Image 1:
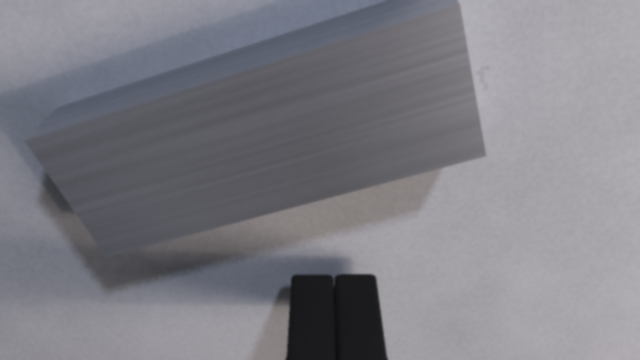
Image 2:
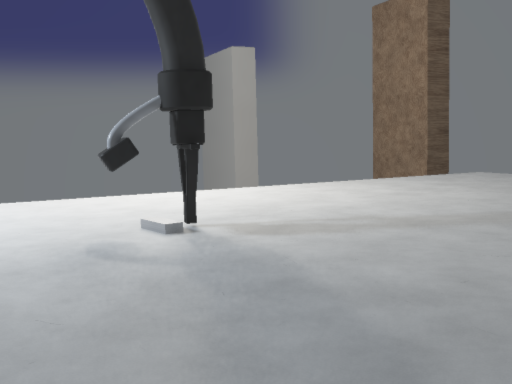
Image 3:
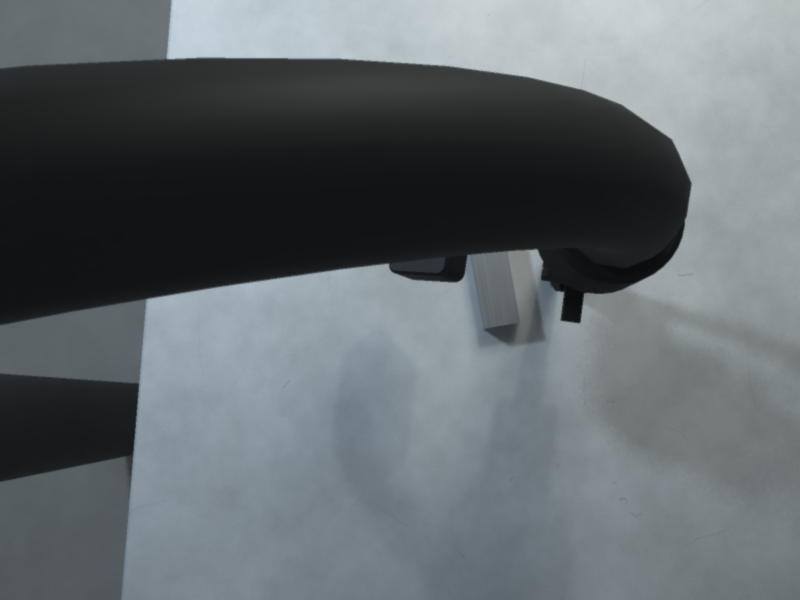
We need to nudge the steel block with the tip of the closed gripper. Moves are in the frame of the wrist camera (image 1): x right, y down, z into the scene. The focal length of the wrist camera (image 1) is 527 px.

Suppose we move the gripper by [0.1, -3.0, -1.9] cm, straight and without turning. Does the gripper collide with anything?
Yes
